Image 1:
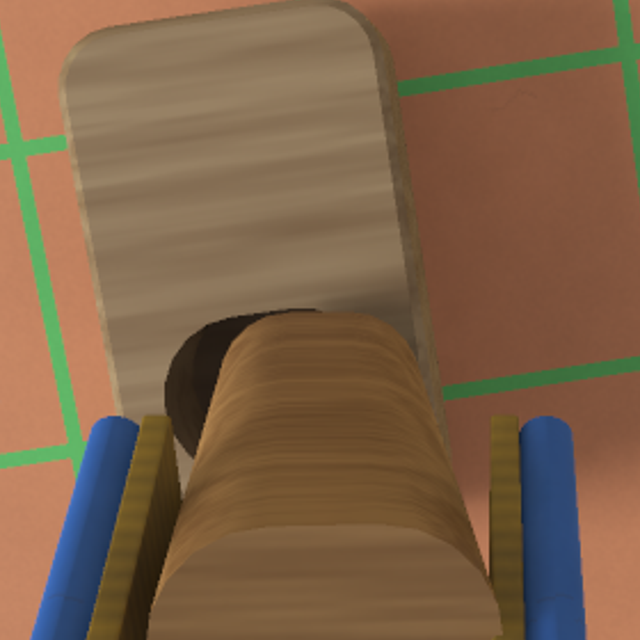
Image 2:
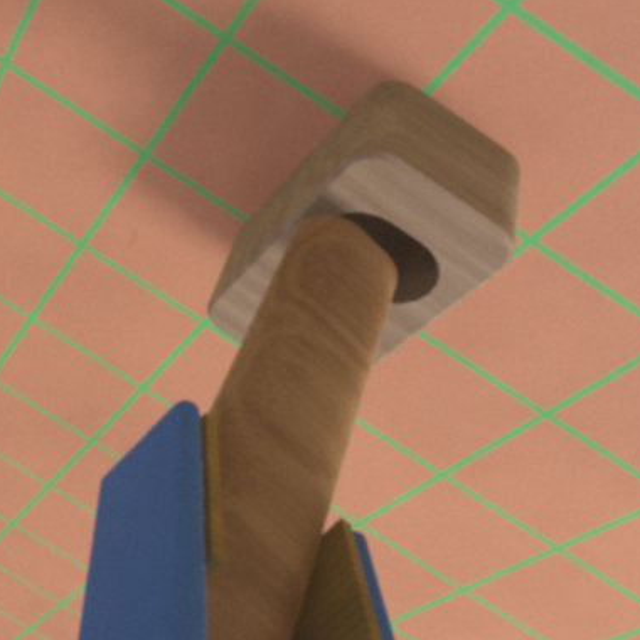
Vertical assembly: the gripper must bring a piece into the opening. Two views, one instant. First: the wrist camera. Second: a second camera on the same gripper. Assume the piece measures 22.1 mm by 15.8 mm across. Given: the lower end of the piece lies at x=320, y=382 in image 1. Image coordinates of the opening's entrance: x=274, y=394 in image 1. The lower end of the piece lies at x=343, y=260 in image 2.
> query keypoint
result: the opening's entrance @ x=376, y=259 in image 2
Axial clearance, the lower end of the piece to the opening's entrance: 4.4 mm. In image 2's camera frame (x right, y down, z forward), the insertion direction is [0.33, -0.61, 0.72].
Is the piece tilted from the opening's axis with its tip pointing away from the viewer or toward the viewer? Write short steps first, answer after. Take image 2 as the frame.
Tip at x=343, y=260
50 mm back along its center line: x=271, y=450
If it were straight, that would be at x=283, y=474
The difference has a component of 17.9 px toward the viewer
At about 3.87 px/mm, that's 17.9 / 3.87 = 4.6 mm
Its rear end leans asin(4.6 / 50) = 5° that way, so its tip points away from the viewer
So: away
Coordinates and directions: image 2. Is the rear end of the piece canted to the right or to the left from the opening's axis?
left
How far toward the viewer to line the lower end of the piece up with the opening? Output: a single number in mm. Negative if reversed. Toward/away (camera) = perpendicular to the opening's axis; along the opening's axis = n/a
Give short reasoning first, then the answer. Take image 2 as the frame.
Tip at x=343, y=260, opening at x=376, y=259
Gap along the axis ≈ 4.4 mm
Pushed straight in, it lands at x=347, y=246
Its miss has a component of 5.7 px toward the viewer
Scale that way ≈ 3.82 px/mm
Offset = 5.7 / 3.82 = 1.5 mm
So: -1.5
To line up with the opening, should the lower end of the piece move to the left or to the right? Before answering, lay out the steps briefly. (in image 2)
Tip at x=343, y=260, opening at x=376, y=259
Gap along the axis ≈ 4.4 mm
Pushed straight in, it lands at x=347, y=246
Its miss has a component of 30.9 px to the left
Scale that way ≈ 5.27 px/mm
Offset = 30.9 / 5.27 = 5.9 mm
So: right
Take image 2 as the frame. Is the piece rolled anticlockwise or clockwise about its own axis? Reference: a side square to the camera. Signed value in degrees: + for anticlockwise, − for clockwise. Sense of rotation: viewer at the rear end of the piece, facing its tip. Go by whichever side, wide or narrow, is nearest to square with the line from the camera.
-28
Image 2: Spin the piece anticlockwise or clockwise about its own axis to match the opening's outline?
anticlockwise
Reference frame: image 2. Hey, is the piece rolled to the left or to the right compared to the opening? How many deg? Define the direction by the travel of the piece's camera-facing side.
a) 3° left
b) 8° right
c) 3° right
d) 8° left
b
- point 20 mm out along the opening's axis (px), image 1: x=251, y=423
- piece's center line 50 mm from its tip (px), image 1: x=322, y=494
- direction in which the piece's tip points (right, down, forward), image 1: [-0.09, -0.23, 0.97]
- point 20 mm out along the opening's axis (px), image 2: x=358, y=332
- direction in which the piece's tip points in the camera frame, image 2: [0.38, -0.52, 0.77]
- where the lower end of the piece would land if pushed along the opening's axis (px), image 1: x=323, y=377
